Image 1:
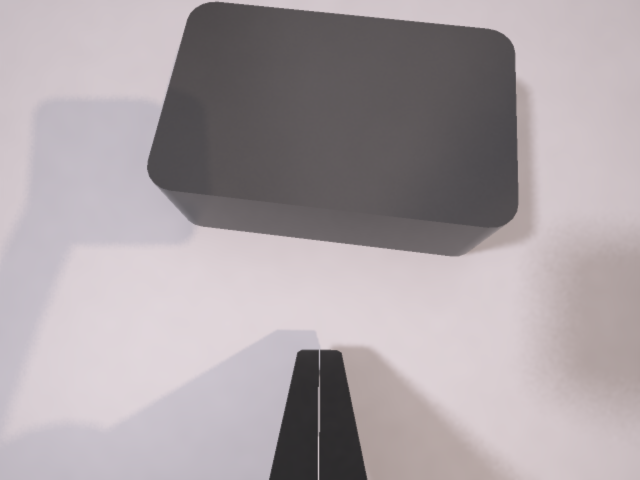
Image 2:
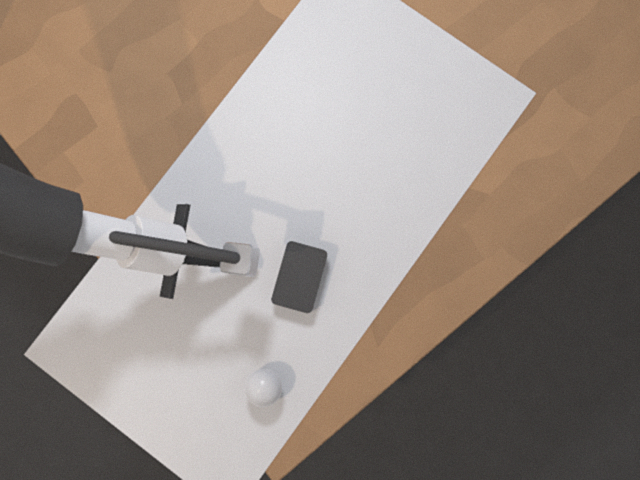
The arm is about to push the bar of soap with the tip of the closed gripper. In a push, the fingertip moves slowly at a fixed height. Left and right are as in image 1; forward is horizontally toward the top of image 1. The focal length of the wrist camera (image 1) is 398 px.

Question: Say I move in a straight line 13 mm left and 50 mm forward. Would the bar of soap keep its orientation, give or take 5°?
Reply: No
